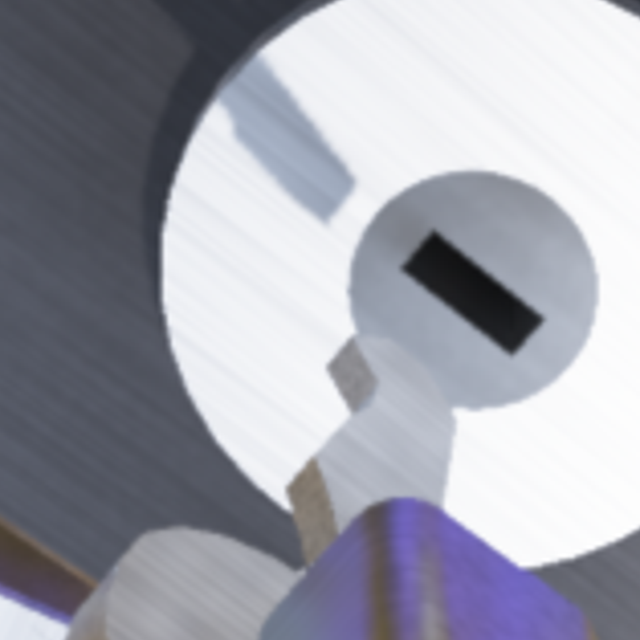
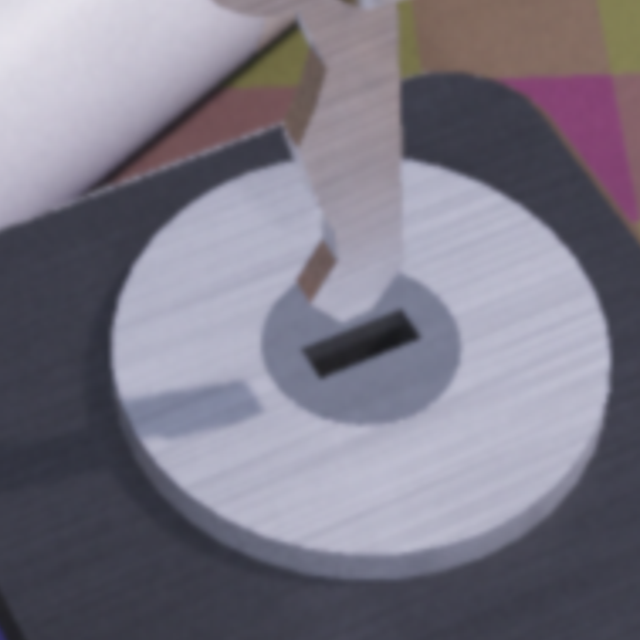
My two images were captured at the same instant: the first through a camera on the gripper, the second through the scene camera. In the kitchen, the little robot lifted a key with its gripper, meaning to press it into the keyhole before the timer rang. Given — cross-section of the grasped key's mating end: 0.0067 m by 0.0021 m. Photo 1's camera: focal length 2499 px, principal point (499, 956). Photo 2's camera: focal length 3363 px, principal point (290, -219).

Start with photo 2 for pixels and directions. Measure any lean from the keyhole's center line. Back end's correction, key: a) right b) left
a

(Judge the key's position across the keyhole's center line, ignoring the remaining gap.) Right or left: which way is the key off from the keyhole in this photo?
It's off to the left.

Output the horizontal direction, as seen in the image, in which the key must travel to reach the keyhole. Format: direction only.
right

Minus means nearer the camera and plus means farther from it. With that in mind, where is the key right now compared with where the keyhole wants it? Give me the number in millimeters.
-3.5 mm

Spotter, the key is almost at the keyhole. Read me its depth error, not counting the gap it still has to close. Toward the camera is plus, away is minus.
+3.5 mm

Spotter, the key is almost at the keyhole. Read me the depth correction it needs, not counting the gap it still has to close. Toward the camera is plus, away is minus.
-3.5 mm
